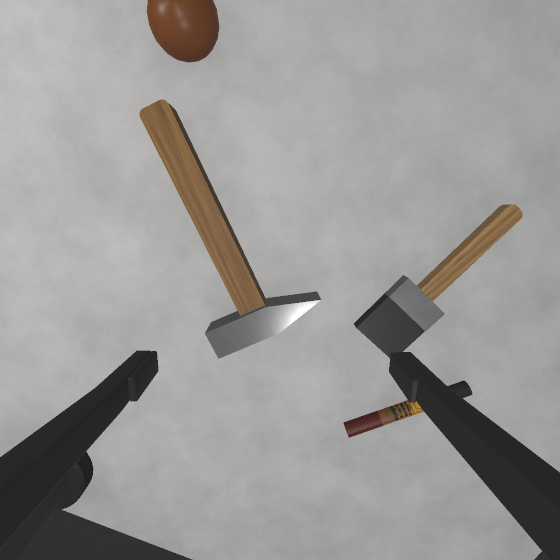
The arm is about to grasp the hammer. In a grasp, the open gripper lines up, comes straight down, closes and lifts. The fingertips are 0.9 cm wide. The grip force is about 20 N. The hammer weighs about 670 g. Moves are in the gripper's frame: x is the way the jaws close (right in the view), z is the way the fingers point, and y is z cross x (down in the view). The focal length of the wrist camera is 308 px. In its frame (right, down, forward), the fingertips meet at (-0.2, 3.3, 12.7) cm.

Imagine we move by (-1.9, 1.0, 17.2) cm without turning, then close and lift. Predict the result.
It swings in the fingers, since they grip too far from its center of mass.
